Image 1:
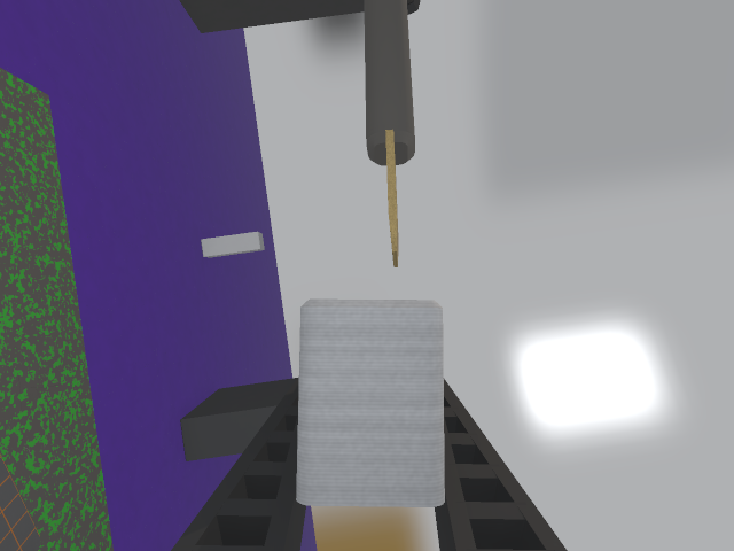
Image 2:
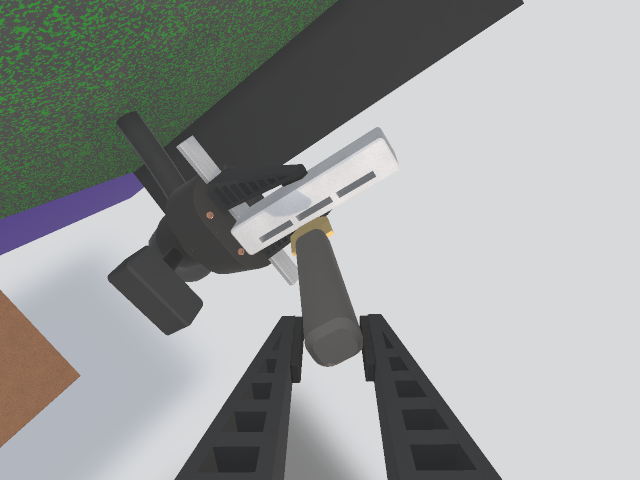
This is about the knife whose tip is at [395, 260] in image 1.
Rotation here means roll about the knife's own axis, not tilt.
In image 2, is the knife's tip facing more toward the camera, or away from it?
Away
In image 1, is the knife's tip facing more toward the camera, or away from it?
Toward
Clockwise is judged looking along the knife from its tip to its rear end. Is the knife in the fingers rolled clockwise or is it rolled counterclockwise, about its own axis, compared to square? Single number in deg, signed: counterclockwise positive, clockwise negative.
-27
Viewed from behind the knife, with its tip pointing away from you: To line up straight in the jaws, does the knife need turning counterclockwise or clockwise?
Clockwise
